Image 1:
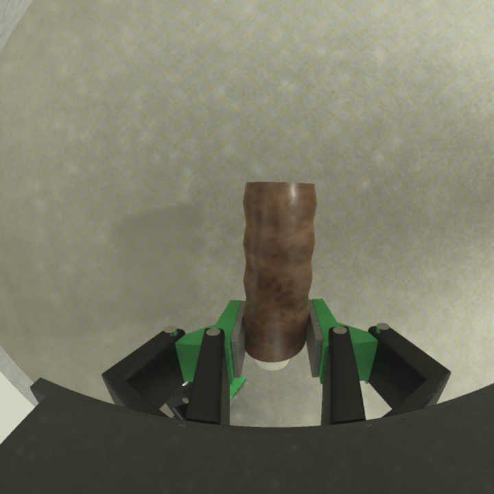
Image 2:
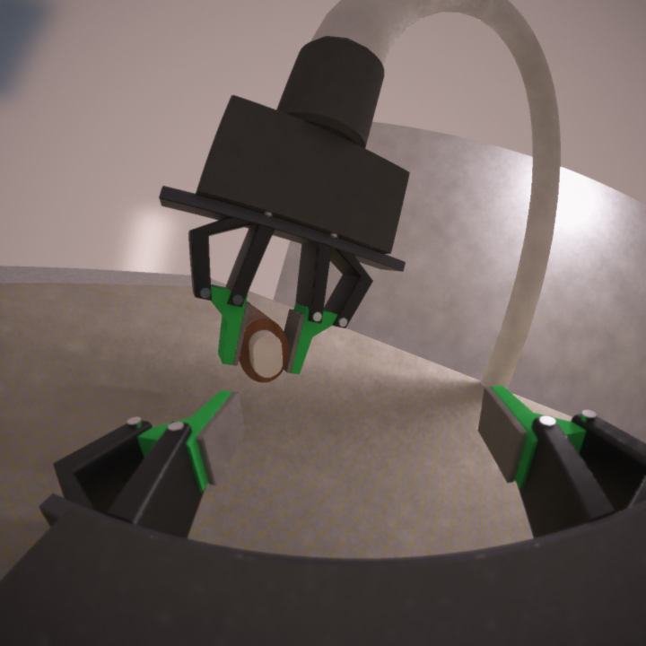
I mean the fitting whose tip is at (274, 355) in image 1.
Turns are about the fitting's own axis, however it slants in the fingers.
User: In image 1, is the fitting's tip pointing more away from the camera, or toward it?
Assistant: Away

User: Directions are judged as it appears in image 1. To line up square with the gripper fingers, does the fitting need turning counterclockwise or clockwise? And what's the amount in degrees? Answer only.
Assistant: 17° counterclockwise
